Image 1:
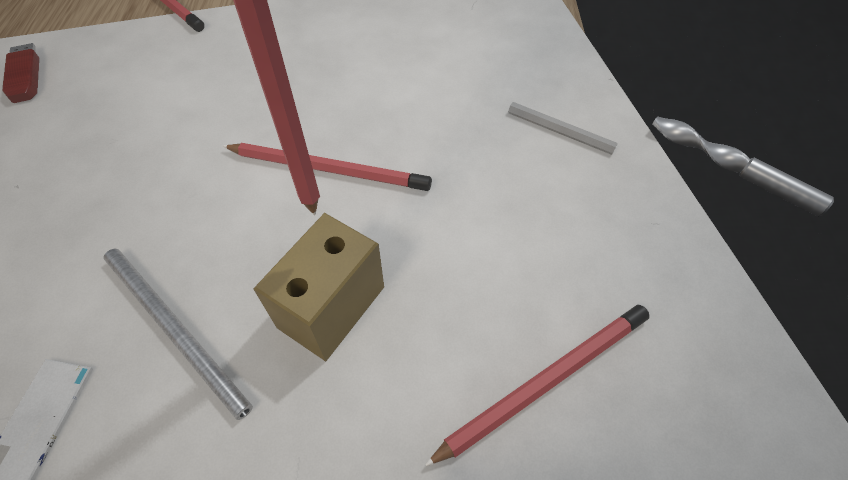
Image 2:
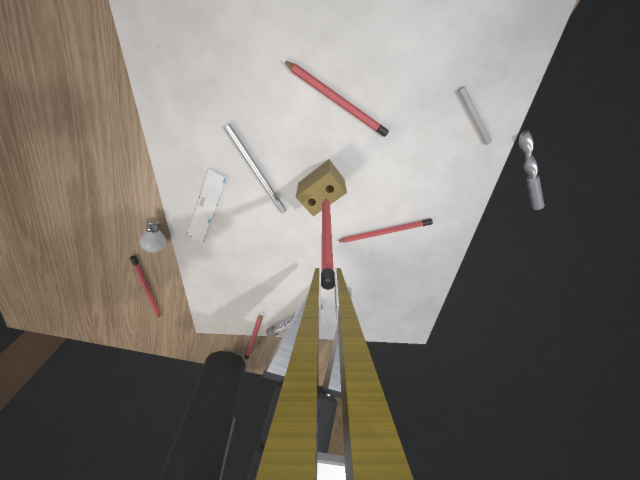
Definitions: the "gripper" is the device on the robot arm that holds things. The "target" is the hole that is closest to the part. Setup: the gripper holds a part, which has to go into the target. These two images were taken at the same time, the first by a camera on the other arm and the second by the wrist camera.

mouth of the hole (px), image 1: (334, 245)
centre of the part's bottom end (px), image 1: (314, 214)
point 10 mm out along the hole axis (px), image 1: (331, 232)
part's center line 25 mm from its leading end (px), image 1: (301, 171)
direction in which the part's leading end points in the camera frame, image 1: [0.00, 0.54, 0.84]
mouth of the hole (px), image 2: (329, 189)
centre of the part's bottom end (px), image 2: (325, 198)
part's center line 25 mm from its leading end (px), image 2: (326, 210)
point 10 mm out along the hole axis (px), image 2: (330, 193)
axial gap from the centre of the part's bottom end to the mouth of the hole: 23.9 mm
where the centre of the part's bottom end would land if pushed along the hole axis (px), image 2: (325, 188)
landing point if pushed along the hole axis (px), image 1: (324, 247)
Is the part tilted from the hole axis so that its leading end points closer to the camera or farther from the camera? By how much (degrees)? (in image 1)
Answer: 0°
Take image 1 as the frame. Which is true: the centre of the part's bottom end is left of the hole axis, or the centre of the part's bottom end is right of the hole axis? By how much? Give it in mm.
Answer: 4.3 mm left
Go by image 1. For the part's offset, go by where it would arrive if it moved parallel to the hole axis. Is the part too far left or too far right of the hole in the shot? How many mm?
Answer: Left, 4.3 mm
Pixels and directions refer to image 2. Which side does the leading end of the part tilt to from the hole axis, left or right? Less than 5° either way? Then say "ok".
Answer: ok
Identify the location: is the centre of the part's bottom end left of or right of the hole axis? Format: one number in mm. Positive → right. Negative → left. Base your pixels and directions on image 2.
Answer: -4.3
